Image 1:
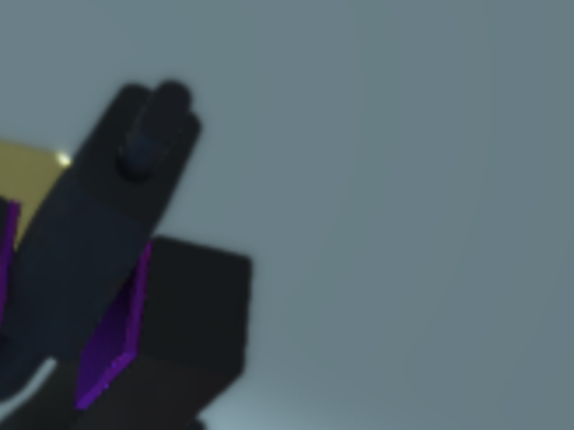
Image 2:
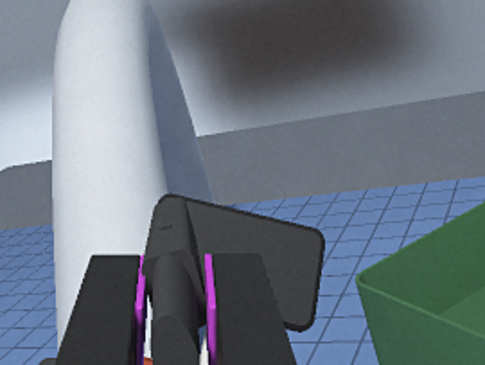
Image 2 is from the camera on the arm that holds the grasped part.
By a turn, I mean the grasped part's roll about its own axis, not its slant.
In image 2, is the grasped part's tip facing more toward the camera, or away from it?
Away
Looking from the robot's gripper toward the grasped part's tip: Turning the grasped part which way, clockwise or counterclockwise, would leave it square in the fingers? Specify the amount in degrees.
Clockwise, 16°
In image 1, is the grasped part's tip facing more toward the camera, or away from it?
Toward
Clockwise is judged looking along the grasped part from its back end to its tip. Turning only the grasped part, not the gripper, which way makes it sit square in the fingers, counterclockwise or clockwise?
Clockwise
